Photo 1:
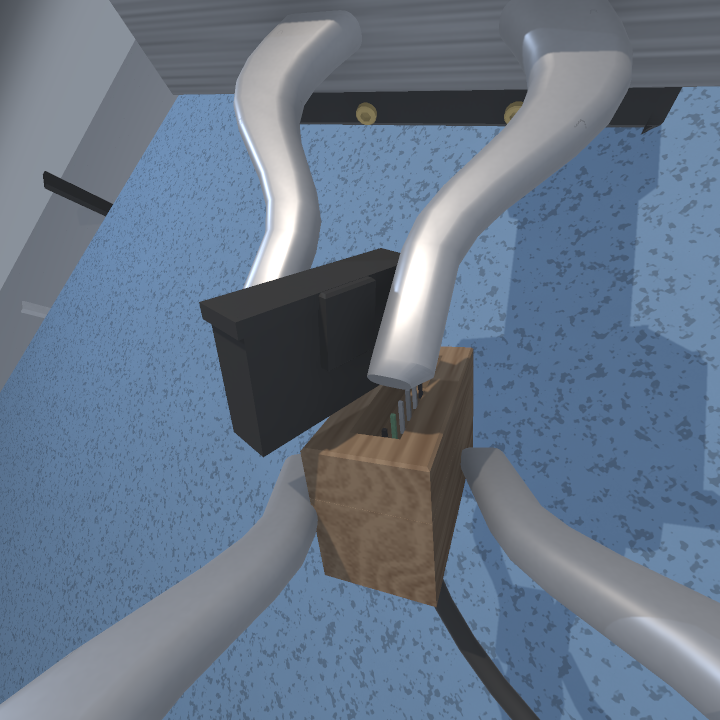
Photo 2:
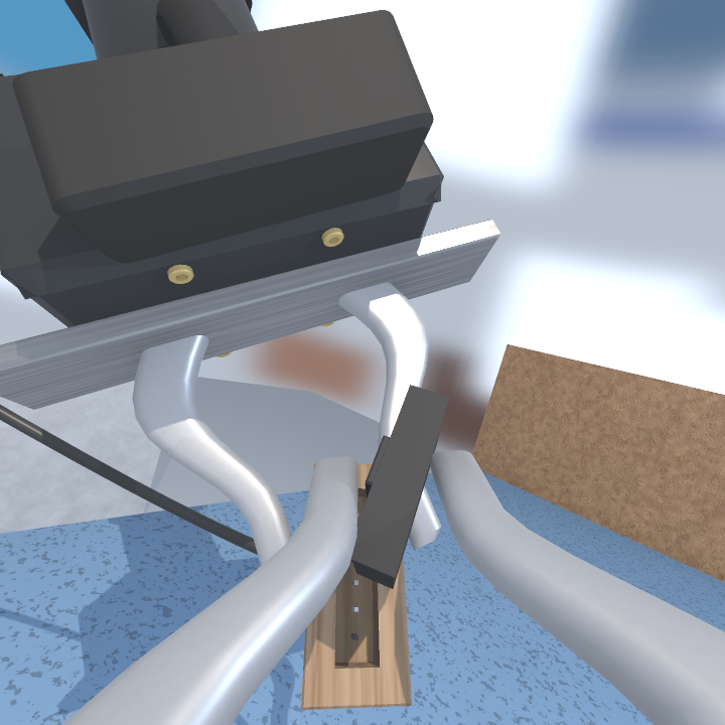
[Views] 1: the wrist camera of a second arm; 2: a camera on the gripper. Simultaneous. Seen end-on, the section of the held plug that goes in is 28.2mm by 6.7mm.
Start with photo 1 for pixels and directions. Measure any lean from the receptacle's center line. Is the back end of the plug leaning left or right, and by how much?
Right, 6°
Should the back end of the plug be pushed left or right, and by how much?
Left, 6°
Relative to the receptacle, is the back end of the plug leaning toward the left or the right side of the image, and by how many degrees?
Toward the right side, 6 degrees
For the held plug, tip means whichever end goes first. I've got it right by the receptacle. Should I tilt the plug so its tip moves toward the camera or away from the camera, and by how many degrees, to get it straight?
Tip toward the camera, 9°
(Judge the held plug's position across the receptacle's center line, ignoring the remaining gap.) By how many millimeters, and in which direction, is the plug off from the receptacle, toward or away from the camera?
7 mm toward the camera
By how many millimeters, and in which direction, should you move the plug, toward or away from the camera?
7 mm away from the camera
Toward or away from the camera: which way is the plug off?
Toward the camera
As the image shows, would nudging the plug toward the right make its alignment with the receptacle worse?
No
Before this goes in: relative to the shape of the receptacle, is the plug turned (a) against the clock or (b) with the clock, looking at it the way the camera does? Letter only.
b
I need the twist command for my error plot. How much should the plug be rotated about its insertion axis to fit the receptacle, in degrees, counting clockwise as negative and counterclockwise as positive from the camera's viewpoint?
22°
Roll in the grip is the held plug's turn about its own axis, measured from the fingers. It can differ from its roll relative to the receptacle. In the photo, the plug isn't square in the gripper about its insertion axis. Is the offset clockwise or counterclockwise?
Clockwise
